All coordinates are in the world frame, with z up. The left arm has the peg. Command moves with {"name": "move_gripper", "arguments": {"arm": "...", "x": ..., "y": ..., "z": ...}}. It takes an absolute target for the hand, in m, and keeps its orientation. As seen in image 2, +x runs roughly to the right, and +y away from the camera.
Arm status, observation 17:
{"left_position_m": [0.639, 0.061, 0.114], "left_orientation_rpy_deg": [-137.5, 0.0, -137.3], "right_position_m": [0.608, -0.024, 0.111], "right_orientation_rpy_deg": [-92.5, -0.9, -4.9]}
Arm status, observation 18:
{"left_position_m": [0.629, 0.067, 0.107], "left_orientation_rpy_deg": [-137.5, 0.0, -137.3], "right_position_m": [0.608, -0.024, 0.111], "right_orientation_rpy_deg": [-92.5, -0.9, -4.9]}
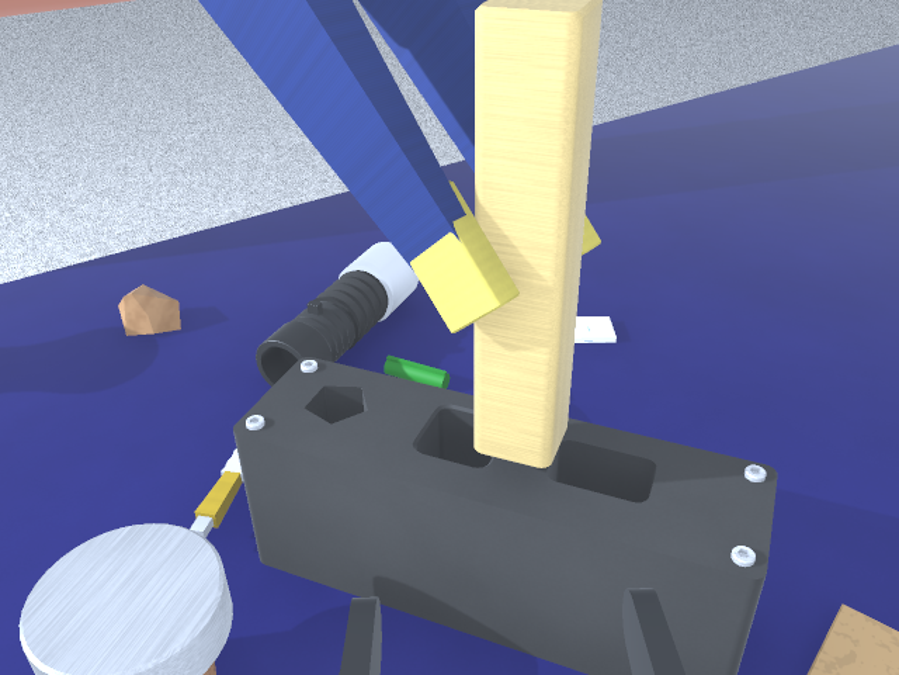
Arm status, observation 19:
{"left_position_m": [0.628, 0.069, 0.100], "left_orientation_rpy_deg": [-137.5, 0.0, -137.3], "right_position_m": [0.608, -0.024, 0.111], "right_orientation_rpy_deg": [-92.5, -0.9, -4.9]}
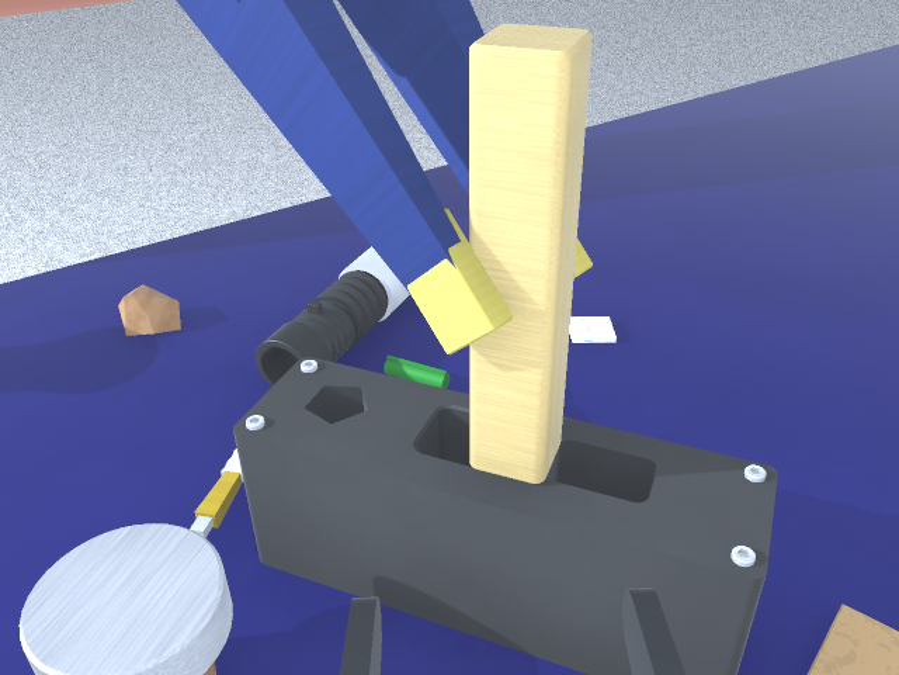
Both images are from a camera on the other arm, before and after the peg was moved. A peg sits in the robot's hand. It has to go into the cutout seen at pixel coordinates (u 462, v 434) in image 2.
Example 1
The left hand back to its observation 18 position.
{"name": "move_gripper", "arguments": {"arm": "left", "x": 0.629, "y": 0.067, "z": 0.107}}
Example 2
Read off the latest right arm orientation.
[-92.5, -0.9, -4.9]
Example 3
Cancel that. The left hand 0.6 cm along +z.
{"name": "move_gripper", "arguments": {"arm": "left", "x": 0.628, "y": 0.069, "z": 0.106}}
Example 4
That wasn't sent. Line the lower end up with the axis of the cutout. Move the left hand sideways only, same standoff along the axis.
{"name": "move_gripper", "arguments": {"arm": "left", "x": 0.615, "y": 0.079, "z": 0.100}}
